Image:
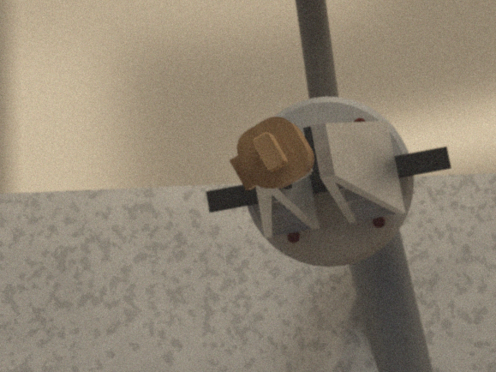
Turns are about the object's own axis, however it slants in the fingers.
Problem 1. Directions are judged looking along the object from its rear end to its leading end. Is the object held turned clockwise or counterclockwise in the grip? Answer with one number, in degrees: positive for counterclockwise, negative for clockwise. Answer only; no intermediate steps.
-19
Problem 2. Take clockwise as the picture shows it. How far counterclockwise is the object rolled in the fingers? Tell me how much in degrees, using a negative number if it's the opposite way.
19
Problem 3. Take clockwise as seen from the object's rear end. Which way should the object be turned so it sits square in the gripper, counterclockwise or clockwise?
counterclockwise
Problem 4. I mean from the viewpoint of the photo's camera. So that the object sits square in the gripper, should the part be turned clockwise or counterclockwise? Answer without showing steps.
clockwise
